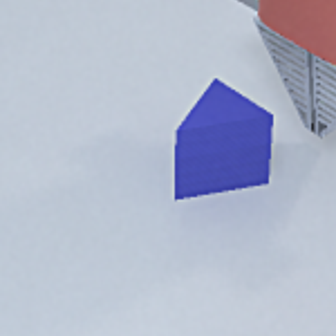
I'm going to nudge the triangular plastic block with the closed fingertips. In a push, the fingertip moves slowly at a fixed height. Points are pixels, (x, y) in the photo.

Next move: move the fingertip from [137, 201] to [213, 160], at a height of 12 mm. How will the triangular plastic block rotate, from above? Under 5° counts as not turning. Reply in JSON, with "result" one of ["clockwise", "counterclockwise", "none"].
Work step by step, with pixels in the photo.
In the photo, it goes mostly right.
The center of mass is at [220, 142]. Projected to the push's height, it's at [219, 152].
The push's line passes through the center of mass.
Pushing right, through the center of mass, slides it with almost no turn.
Answer: {"result": "none"}
